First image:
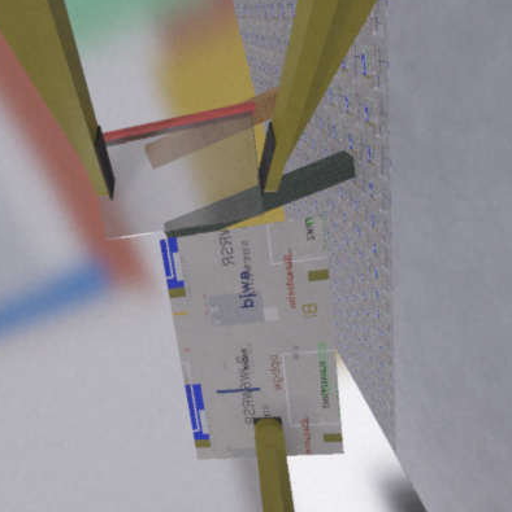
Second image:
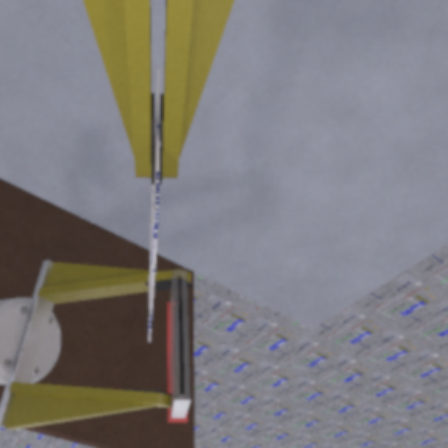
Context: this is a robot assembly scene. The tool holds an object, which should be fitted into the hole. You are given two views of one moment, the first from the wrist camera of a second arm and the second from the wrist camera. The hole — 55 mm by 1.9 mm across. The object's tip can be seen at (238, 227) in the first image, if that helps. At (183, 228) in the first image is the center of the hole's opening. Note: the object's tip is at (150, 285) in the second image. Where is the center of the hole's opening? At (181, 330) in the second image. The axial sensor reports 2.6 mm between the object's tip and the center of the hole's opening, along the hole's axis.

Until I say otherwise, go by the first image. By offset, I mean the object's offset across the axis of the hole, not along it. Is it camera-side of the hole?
Yes.
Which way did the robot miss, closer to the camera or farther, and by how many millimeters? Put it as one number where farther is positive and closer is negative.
-16 mm
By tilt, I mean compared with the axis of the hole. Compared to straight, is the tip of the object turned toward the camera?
Yes
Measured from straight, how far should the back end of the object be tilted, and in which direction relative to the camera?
2°, toward the camera
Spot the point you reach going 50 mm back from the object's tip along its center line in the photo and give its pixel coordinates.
(256, 367)
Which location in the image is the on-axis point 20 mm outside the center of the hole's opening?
(191, 280)
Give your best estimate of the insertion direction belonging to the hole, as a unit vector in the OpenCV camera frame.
[-0.15, -0.98, -0.15]
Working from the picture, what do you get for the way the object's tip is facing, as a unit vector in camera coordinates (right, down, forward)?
[-0.16, -0.97, -0.18]
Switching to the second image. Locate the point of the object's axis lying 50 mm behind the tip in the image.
(153, 215)
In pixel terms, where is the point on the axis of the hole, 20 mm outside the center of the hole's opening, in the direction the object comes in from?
(184, 310)
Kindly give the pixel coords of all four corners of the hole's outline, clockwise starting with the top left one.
(177, 276), (182, 276), (184, 393), (180, 393)
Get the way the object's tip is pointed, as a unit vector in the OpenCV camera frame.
[-0.05, 0.48, 0.87]
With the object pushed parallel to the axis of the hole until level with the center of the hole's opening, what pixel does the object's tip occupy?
(150, 288)
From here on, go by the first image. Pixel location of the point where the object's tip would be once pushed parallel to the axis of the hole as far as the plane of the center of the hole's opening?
(237, 220)
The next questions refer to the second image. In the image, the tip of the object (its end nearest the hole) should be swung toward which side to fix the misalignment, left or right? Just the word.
right
